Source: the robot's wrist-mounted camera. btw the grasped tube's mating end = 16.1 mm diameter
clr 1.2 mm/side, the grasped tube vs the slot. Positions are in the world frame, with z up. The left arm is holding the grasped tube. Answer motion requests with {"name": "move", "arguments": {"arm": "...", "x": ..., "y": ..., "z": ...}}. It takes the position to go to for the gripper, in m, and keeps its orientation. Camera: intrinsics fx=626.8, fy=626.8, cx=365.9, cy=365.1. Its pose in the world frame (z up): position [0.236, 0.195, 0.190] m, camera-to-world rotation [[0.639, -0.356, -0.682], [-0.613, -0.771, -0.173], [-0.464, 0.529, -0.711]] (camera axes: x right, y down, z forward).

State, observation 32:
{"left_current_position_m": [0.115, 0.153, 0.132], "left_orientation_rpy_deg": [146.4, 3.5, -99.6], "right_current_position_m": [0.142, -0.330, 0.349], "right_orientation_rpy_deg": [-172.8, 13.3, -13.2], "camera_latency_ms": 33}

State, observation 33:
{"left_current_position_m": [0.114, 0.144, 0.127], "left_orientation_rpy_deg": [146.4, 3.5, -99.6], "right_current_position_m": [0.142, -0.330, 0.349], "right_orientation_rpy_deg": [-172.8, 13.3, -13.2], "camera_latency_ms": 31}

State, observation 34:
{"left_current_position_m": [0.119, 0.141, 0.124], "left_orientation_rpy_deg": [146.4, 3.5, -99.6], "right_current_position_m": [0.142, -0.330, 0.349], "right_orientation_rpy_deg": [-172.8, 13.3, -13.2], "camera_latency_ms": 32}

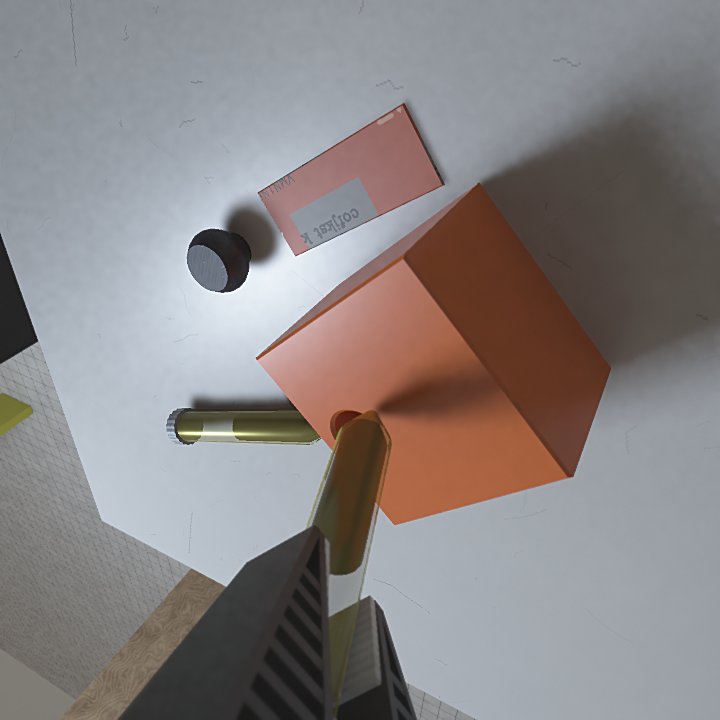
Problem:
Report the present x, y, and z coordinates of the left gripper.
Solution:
[0.119, 0.141, 0.124]

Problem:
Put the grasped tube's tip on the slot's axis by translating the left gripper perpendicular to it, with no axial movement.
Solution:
{"name": "move", "arguments": {"arm": "left", "x": 0.106, "y": 0.136, "z": 0.124}}

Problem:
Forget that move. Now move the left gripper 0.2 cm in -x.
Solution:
{"name": "move", "arguments": {"arm": "left", "x": 0.117, "y": 0.141, "z": 0.124}}
